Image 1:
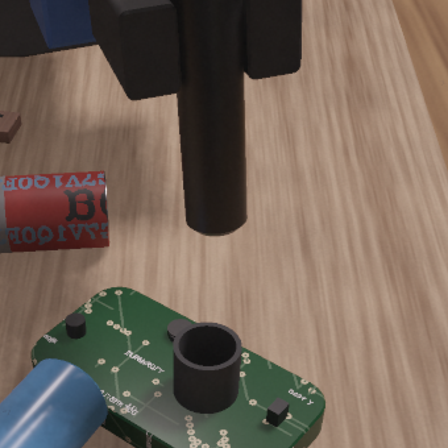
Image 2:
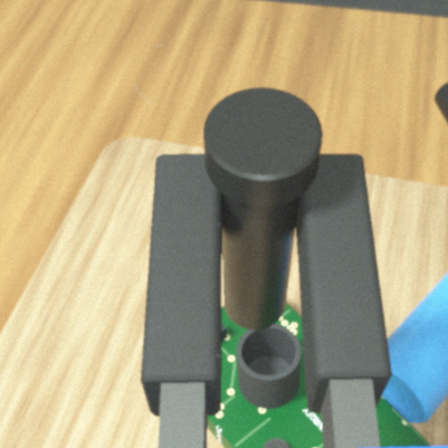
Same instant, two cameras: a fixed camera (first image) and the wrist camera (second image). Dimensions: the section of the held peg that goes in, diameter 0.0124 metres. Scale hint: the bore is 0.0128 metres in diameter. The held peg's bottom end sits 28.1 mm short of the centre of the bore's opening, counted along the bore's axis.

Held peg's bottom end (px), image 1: (216, 224)
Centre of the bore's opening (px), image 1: (207, 345)
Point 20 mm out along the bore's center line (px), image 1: (210, 275)
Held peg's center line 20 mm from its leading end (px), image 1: (212, 130)
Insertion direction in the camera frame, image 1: [0.01, 0.68, 0.74]
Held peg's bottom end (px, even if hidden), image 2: (254, 304)
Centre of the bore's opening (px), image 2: (268, 350)
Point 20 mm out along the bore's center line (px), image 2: (267, 302)
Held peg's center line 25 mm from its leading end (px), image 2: (257, 240)
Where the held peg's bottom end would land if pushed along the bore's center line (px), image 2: (257, 373)
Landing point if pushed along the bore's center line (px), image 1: (212, 326)
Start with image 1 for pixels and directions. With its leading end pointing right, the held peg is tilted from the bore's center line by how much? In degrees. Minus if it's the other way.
5
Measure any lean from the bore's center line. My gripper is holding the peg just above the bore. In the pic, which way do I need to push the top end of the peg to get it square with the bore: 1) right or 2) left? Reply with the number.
1
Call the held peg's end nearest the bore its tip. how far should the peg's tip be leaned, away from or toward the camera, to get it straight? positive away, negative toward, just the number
+7°
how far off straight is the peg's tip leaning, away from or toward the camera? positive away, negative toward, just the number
-7°
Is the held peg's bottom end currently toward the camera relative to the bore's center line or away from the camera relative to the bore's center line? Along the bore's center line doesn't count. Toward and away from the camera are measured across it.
Away
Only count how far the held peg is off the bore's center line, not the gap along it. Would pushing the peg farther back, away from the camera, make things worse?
Yes
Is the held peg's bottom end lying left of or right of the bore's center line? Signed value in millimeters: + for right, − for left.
1
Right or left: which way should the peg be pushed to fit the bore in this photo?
It should be pushed to the left.
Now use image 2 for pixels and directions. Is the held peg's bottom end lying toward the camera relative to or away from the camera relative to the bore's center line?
Toward
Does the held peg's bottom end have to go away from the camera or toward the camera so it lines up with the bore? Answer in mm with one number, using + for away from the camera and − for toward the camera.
6
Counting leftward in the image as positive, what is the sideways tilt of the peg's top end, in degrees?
-2°
